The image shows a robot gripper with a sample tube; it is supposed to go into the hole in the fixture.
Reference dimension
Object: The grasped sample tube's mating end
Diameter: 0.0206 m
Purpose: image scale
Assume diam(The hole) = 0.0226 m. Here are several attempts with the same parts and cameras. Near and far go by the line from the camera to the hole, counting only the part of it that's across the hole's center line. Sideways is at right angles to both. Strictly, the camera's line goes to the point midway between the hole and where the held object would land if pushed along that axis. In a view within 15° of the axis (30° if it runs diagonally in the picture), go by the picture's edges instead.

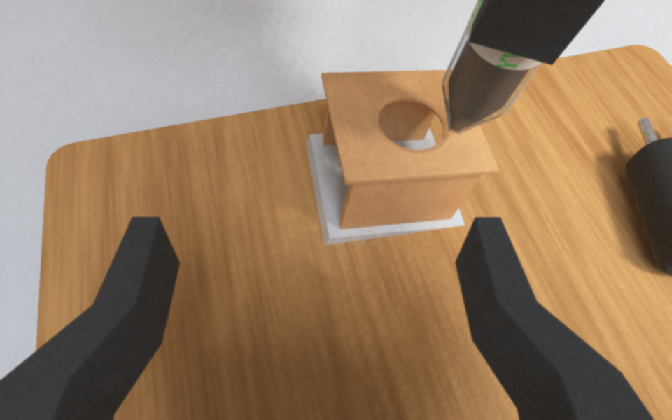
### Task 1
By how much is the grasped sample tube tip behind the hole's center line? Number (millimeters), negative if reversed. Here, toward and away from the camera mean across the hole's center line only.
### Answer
-1.2
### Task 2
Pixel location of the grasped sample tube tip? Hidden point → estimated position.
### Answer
(455, 127)
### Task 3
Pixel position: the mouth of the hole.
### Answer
(411, 121)
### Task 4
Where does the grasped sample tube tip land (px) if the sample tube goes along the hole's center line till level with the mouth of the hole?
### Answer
(449, 140)

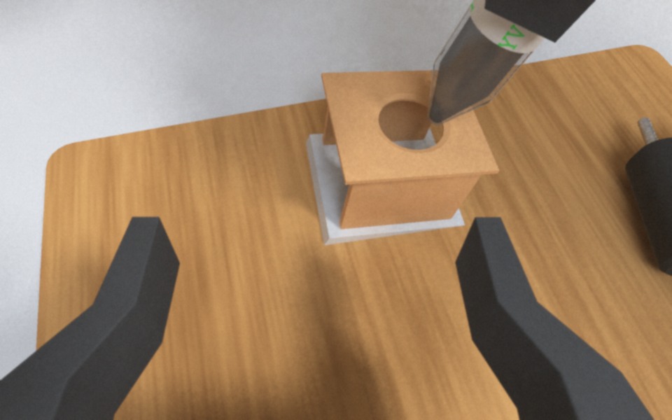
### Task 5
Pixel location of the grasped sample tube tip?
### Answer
(434, 119)
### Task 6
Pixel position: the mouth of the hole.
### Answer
(411, 121)
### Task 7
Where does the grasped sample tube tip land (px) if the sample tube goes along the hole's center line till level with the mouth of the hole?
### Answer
(430, 127)

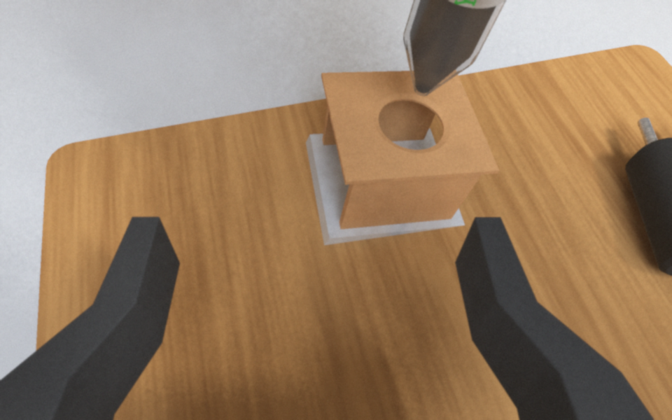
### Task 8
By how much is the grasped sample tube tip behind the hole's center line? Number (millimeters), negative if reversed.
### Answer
-3.1
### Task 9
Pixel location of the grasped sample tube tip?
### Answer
(422, 89)
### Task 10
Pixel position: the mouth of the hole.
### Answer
(411, 121)
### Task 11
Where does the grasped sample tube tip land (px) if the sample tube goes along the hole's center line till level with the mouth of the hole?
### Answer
(407, 127)

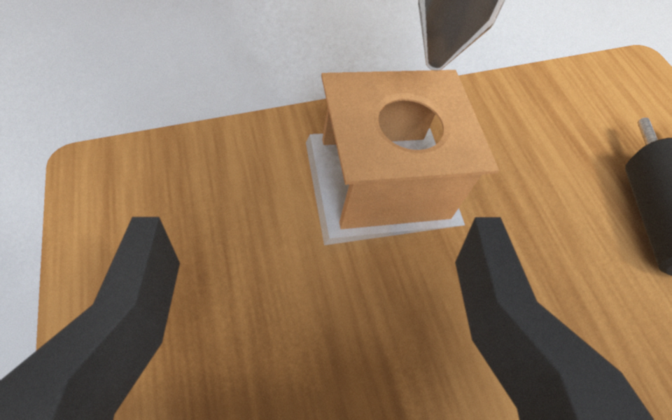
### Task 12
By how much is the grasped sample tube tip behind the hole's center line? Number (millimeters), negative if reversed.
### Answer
0.0
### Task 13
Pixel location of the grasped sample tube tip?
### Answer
(434, 65)
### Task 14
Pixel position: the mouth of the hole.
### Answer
(411, 121)
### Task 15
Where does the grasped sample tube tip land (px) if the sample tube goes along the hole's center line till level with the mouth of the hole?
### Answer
(411, 121)

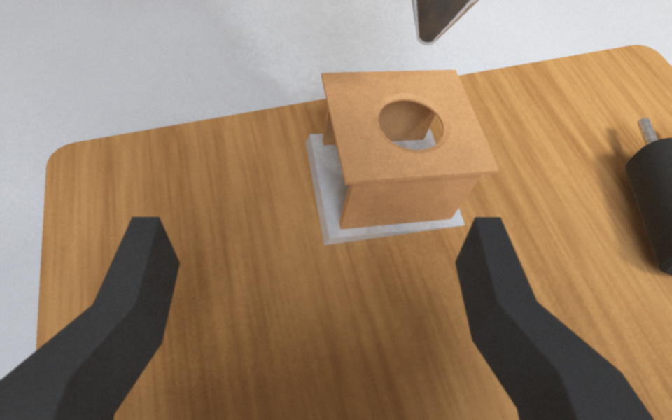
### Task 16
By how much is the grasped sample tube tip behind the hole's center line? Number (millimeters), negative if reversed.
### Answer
4.2
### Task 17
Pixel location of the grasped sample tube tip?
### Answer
(425, 39)
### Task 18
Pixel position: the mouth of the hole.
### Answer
(411, 121)
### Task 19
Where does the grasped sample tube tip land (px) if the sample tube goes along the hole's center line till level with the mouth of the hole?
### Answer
(401, 108)

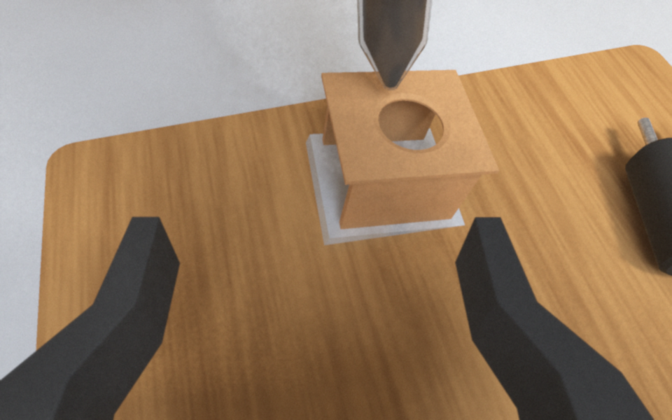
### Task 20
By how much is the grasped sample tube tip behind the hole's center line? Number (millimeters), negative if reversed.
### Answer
5.4
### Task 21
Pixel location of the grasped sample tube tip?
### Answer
(390, 84)
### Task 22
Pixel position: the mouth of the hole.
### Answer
(411, 121)
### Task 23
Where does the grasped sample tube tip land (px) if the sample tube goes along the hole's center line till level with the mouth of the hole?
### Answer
(385, 101)

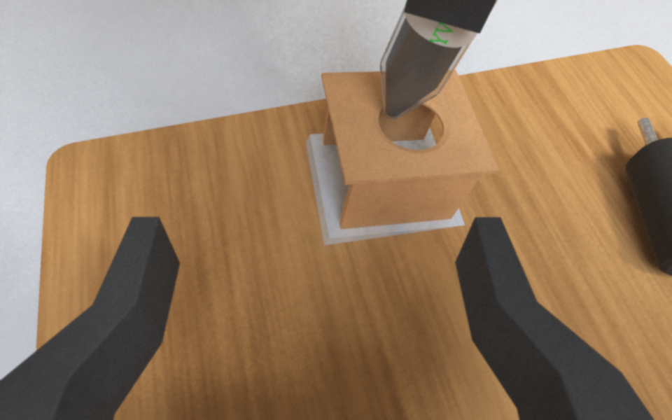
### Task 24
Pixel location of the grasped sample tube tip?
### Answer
(390, 113)
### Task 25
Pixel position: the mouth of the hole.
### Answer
(411, 121)
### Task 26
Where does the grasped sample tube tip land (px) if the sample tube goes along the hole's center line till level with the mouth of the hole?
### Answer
(390, 114)

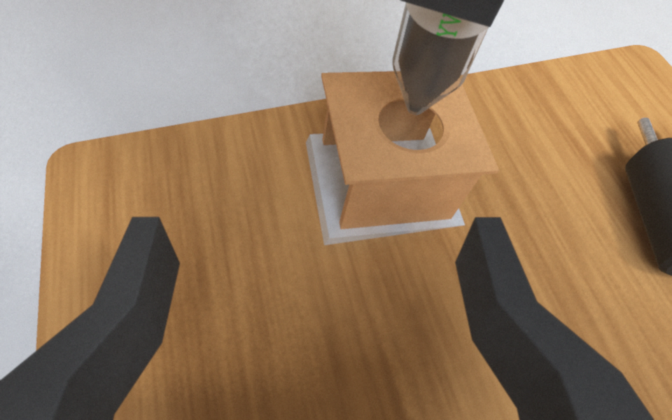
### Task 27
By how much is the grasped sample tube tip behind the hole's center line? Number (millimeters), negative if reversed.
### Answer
-5.9
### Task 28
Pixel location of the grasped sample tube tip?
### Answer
(415, 108)
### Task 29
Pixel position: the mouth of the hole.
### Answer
(411, 121)
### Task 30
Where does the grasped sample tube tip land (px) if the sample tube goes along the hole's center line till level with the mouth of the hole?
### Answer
(405, 133)
